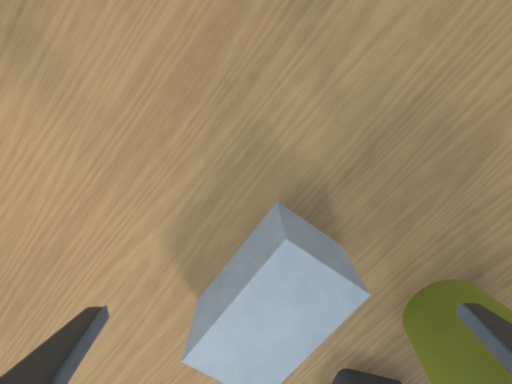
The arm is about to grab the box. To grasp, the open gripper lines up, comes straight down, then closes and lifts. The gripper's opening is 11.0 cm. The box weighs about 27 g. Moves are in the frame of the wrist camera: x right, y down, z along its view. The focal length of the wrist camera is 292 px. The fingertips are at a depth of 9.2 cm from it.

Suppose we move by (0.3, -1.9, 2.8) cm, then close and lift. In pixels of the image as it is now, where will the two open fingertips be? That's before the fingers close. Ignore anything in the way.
(150, 235) and (418, 234)

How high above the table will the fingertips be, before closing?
2.2 cm

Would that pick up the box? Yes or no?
No
